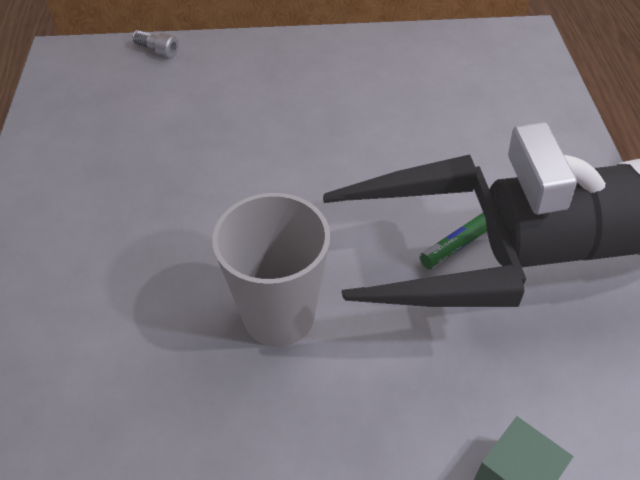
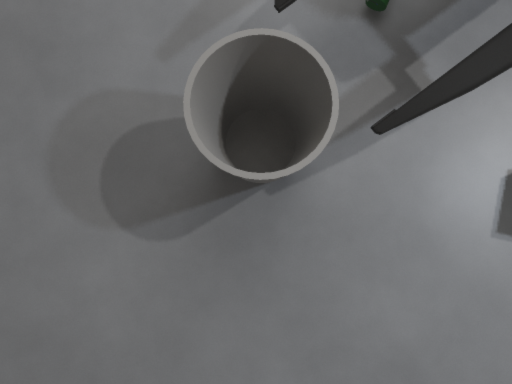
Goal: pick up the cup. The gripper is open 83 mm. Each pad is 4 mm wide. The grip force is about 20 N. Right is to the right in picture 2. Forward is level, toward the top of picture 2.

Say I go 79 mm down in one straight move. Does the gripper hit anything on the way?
Yes
